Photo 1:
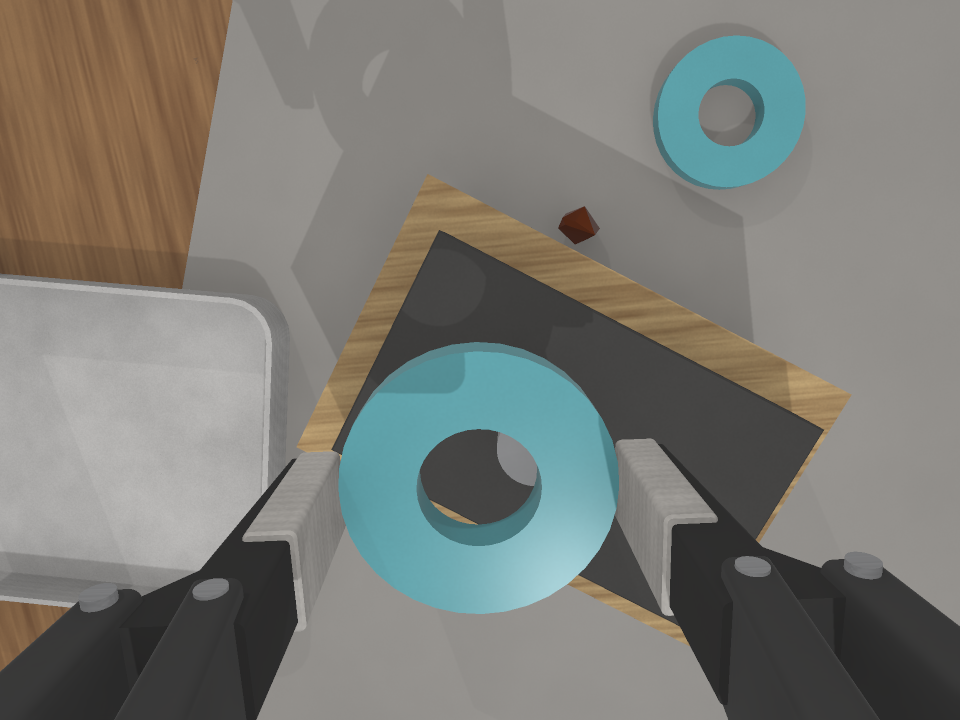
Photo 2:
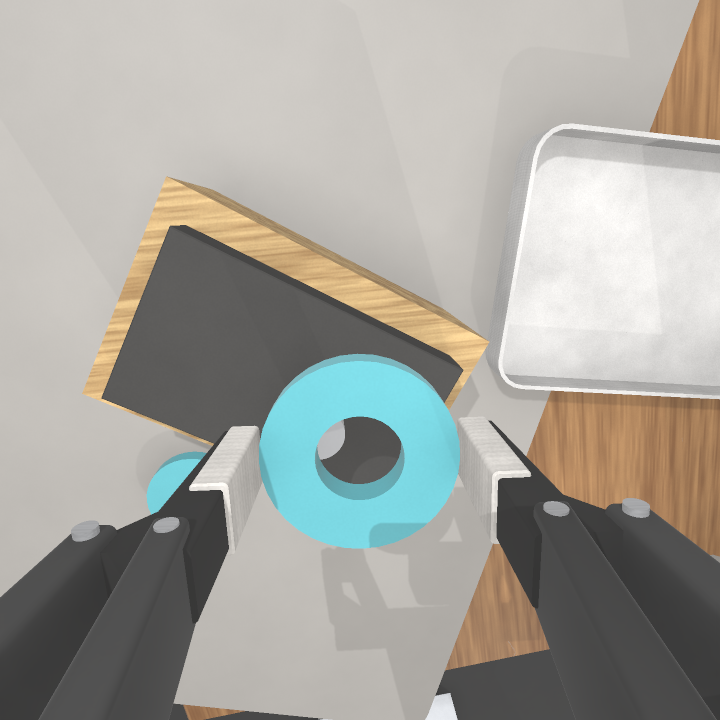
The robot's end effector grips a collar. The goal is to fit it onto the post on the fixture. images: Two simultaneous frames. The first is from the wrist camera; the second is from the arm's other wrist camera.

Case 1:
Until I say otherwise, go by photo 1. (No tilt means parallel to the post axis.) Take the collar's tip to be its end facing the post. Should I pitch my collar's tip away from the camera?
Yes.

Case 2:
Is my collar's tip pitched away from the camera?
No.

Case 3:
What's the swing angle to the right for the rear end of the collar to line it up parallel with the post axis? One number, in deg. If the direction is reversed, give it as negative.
-4

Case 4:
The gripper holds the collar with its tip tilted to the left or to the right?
The tip is tilted to the left.

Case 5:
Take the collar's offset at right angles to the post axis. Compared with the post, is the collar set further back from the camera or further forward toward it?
Further back

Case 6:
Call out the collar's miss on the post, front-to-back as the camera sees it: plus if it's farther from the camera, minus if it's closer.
+1.9 mm
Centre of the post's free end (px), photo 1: (535, 449)
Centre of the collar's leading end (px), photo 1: (478, 470)
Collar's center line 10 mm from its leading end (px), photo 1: (479, 488)
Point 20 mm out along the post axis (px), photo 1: (538, 475)
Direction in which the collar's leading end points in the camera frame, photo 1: [-0.02, -0.22, 0.98]
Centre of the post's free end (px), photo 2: (317, 435)
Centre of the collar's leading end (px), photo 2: (359, 445)
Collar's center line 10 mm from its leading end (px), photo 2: (359, 458)
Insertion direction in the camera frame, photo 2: [-0.08, -0.28, 0.96]
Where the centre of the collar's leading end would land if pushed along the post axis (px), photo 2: (356, 429)
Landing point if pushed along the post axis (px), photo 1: (481, 454)

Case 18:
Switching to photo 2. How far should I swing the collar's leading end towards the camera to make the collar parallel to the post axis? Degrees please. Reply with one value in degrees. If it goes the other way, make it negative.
4

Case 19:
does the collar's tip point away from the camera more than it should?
yes
